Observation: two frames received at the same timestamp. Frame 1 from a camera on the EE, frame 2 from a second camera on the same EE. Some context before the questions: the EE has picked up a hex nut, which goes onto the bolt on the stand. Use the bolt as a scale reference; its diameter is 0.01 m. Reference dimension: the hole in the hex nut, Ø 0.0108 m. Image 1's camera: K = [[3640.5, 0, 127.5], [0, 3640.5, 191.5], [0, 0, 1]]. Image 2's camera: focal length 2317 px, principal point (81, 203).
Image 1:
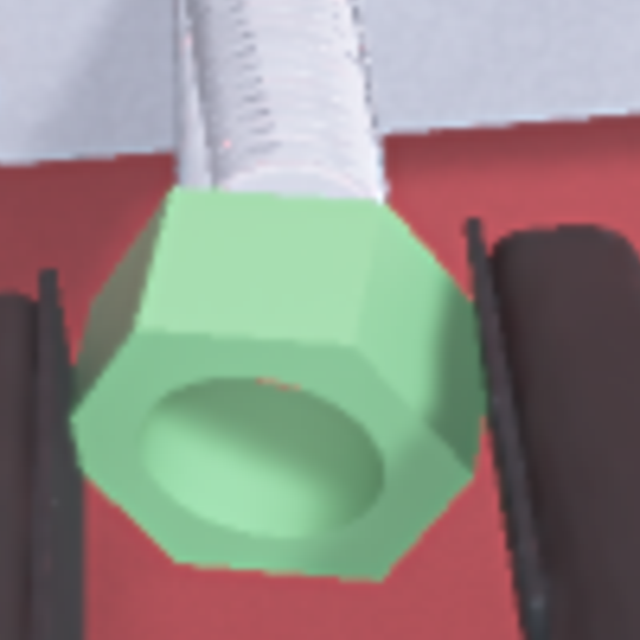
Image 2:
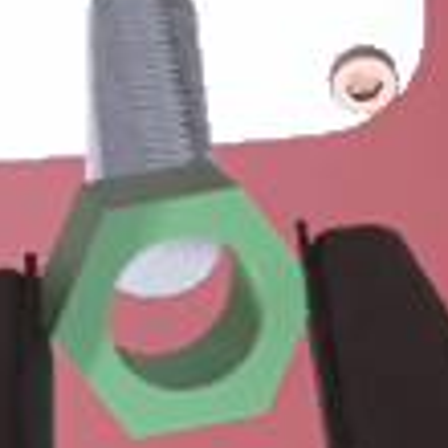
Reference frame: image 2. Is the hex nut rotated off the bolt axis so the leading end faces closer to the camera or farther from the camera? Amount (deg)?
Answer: farther, 17°
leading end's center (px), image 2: (156, 280)
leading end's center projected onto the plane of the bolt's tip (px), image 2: (154, 243)
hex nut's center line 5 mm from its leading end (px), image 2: (174, 299)
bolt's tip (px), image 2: (155, 242)
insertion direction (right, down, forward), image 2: [-0.01, -0.52, 0.85]
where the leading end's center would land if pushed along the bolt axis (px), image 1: (289, 255)
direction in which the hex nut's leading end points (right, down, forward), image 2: [-0.21, -0.23, 0.95]
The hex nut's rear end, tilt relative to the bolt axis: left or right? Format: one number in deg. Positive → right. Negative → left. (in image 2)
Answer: +13
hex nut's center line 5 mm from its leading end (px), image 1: (275, 397)
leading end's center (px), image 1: (294, 311)
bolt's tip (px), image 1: (287, 256)
